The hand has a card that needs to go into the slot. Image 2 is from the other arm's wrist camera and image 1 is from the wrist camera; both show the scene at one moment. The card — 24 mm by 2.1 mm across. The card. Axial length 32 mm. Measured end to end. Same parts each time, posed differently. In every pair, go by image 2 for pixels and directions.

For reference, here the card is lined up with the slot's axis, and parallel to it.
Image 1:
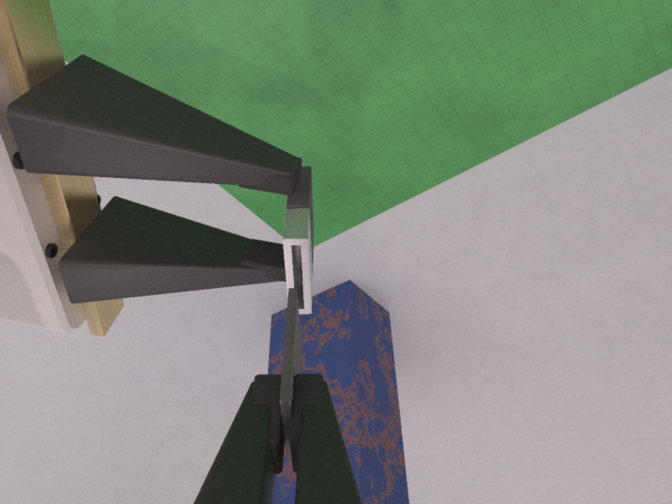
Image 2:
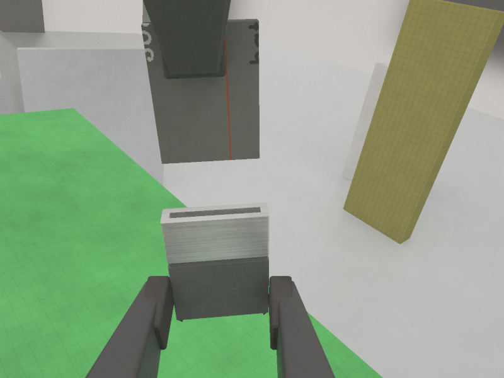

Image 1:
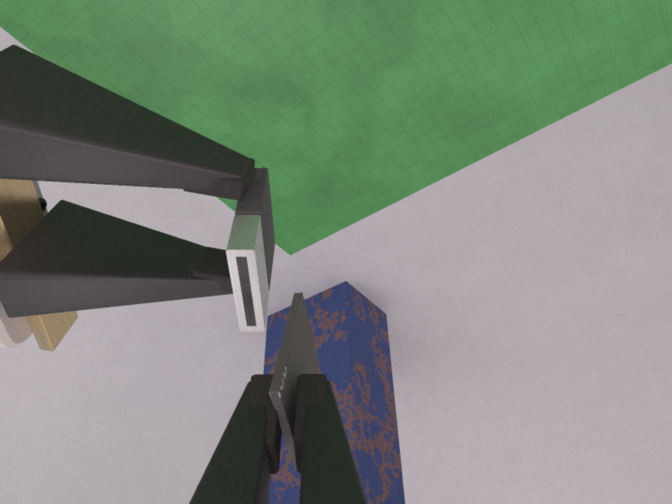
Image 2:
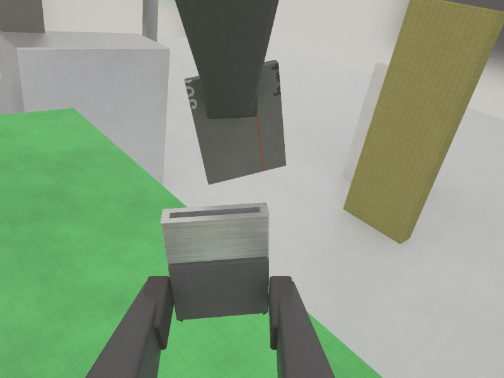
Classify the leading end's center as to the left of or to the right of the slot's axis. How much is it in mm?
9.5 mm right
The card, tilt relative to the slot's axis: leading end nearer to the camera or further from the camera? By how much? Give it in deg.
6° further
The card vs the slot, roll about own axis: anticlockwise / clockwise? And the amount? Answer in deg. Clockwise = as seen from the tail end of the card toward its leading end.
9° anticlockwise
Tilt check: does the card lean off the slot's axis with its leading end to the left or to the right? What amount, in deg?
6° right
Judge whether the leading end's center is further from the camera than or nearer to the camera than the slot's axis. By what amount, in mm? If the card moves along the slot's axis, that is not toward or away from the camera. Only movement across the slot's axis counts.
15.2 mm further
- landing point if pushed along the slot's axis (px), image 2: [247, 182]
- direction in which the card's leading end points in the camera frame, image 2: [0.11, 0.79, 0.61]

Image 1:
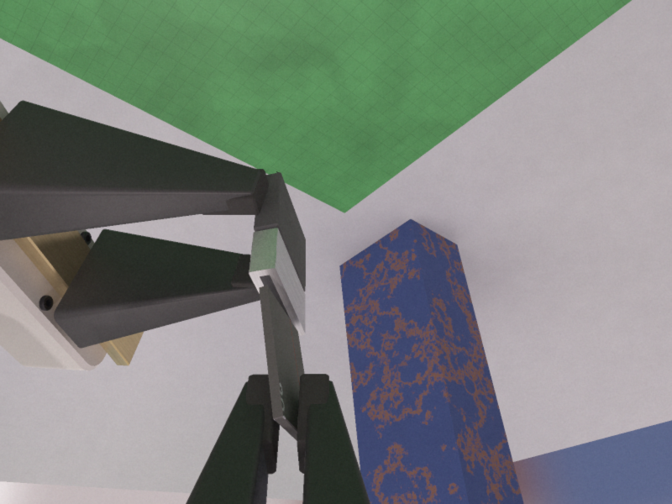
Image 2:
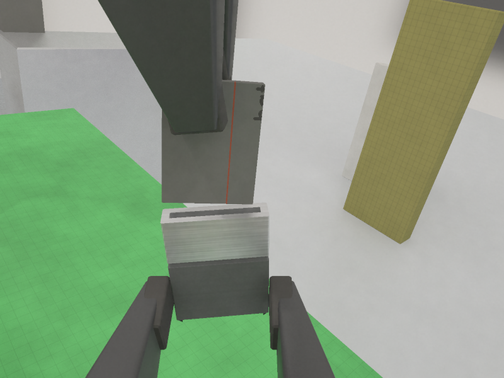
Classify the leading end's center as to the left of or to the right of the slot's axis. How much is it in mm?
1.7 mm left
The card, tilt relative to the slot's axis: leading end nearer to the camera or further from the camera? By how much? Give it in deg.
7° nearer
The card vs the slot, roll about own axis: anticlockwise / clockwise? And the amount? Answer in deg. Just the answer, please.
3° anticlockwise
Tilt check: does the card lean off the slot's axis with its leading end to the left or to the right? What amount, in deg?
7° left
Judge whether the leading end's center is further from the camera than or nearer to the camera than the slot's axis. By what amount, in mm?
0.9 mm further
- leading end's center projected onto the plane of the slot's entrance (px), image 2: [208, 211]
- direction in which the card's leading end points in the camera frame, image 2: [-0.09, 0.91, 0.40]

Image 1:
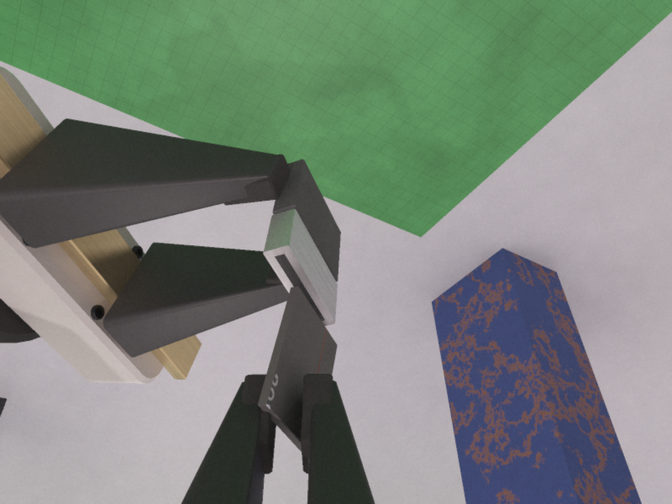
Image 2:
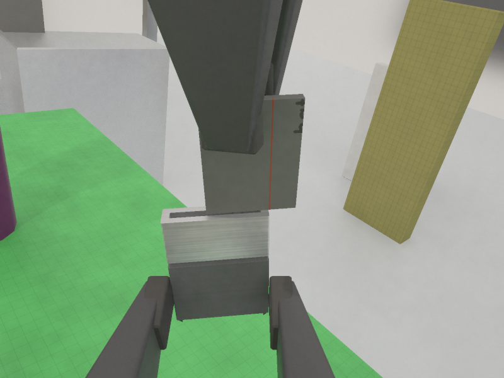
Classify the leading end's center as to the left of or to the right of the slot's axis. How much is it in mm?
9.6 mm right
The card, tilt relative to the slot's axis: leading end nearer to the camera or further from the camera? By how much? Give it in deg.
6° further
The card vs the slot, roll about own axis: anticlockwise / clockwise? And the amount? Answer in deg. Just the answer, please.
1° anticlockwise
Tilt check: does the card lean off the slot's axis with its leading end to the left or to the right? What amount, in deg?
0°
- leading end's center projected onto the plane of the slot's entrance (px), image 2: [251, 210]
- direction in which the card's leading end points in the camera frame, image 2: [0.00, 0.79, 0.61]

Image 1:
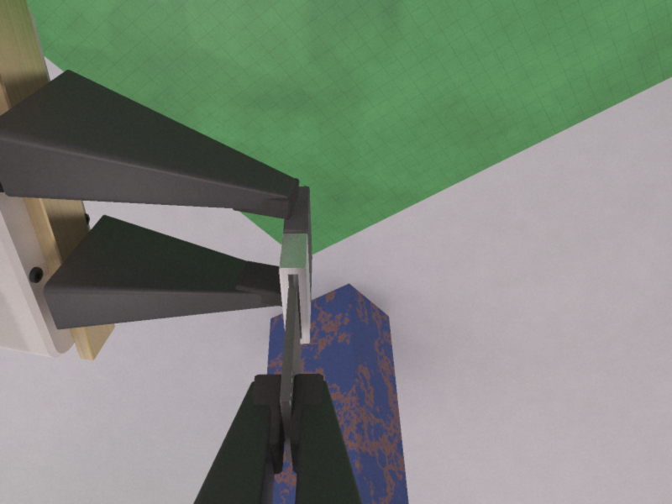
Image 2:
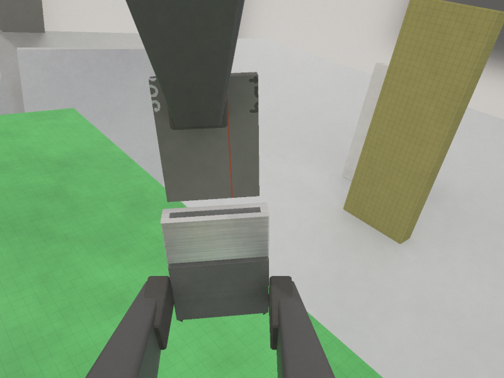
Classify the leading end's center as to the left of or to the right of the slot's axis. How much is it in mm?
0.1 mm left
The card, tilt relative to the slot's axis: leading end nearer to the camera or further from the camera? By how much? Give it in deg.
0°
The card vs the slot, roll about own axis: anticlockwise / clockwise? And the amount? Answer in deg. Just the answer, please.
0°
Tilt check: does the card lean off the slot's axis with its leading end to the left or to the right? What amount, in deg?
0°
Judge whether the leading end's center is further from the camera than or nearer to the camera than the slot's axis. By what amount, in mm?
0.1 mm further
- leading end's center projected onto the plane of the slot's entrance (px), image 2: [214, 212]
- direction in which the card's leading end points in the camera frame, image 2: [0.02, 0.86, 0.51]
